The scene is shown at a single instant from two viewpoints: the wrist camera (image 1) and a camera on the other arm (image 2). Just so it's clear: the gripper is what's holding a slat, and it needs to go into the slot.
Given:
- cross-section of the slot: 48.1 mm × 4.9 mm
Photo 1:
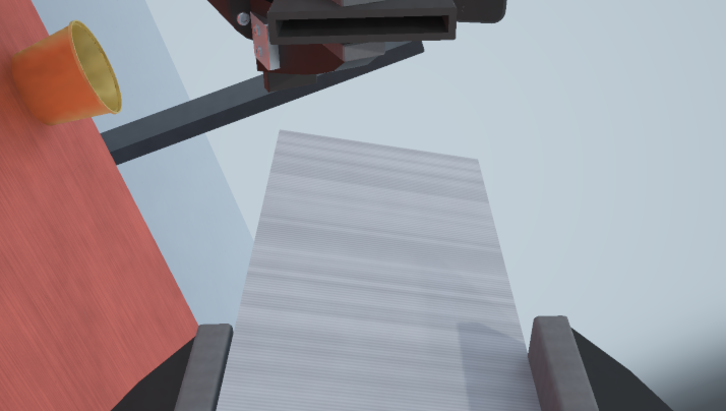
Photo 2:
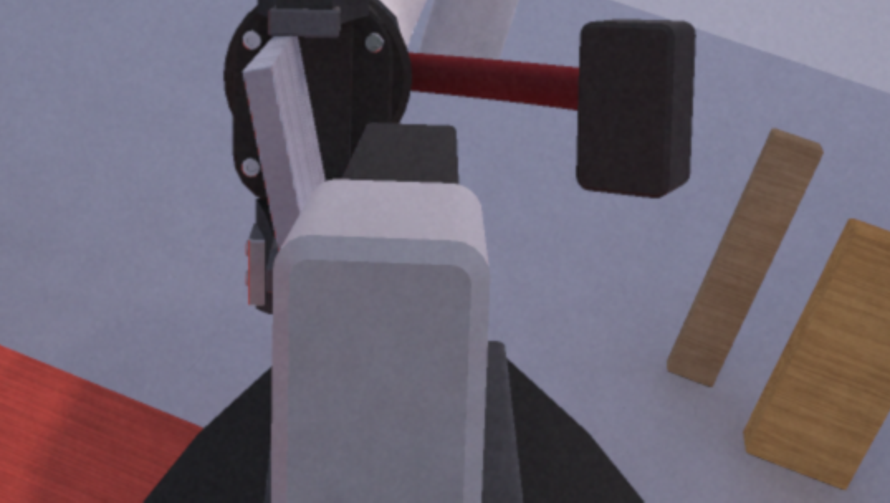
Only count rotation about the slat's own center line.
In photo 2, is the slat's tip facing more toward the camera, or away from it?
Toward

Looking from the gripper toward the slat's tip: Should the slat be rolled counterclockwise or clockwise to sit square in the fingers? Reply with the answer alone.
Counterclockwise

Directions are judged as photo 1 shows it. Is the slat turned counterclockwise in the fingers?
No
